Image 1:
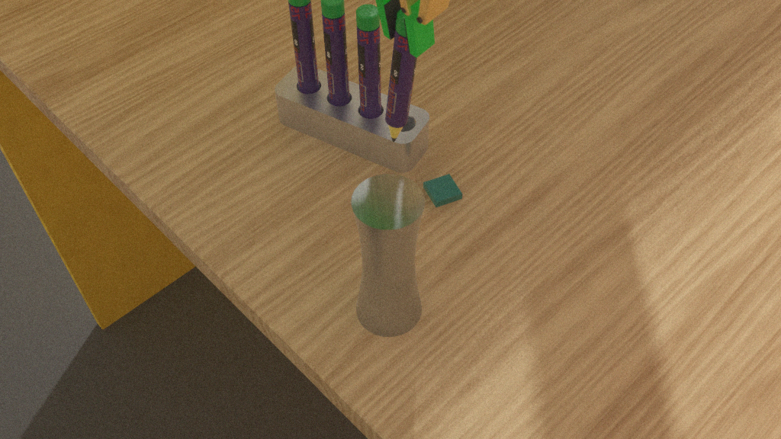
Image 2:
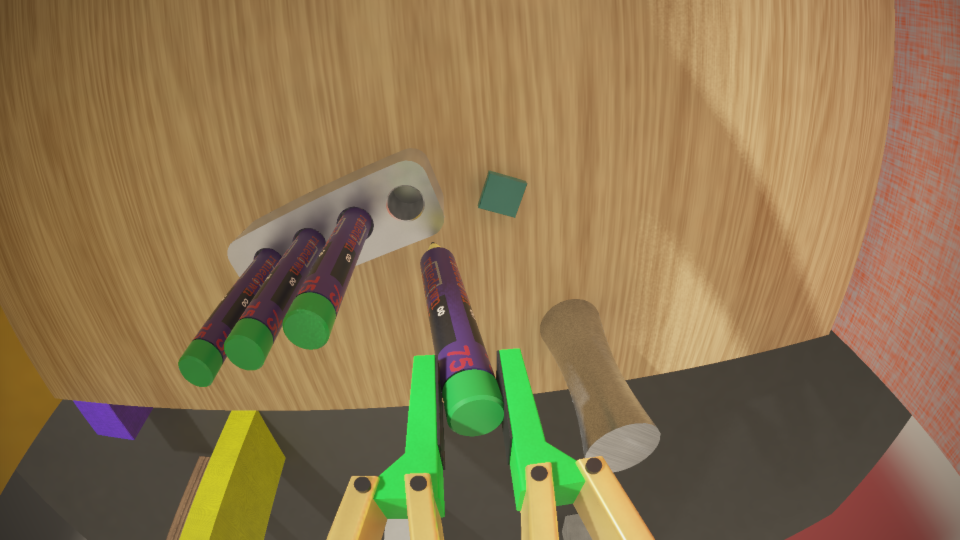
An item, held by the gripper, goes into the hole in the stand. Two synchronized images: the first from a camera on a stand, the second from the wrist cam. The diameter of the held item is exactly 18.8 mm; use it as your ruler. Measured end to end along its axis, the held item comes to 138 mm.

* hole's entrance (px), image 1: (403,122)
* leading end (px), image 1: (393,141)
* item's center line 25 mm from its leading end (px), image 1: (396,121)
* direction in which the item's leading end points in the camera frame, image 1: [-0.08, 0.57, 0.82]
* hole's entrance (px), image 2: (405,203)
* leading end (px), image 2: (432,243)
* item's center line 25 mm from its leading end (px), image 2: (437,261)
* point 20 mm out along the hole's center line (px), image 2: (402,215)
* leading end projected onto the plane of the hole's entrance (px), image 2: (432,240)
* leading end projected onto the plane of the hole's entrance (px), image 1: (393,144)
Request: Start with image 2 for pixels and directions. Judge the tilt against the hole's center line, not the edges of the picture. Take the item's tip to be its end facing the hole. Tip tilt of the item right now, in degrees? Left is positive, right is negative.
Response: +6°
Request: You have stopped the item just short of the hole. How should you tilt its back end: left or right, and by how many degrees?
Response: Left, 6°
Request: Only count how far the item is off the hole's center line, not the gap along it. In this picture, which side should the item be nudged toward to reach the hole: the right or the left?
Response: It should be nudged toward the left.
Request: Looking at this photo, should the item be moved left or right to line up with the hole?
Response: It should be moved left.
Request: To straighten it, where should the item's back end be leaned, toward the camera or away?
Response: It should be leaned away from the camera.
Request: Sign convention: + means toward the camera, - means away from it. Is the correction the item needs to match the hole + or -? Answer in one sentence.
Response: The correction is +.
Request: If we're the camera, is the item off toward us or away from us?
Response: away from us
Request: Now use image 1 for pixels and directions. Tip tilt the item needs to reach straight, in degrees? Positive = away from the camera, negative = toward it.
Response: -4°
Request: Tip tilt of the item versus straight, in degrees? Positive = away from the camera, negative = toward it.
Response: +4°
